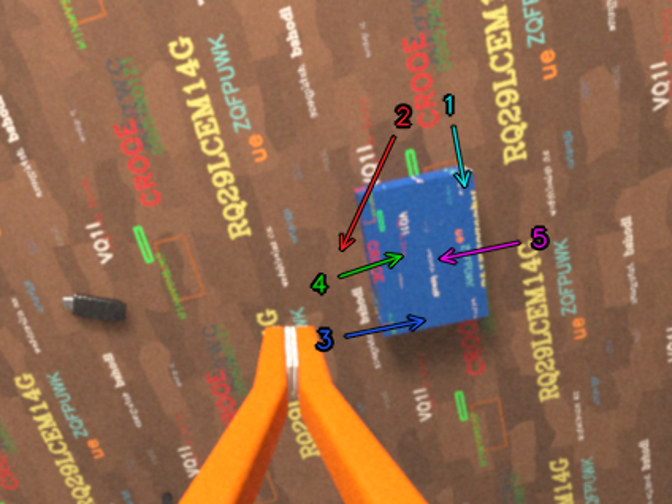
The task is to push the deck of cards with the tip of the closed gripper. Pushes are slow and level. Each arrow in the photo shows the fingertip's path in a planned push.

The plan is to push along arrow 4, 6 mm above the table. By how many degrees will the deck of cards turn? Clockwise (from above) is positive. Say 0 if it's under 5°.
0
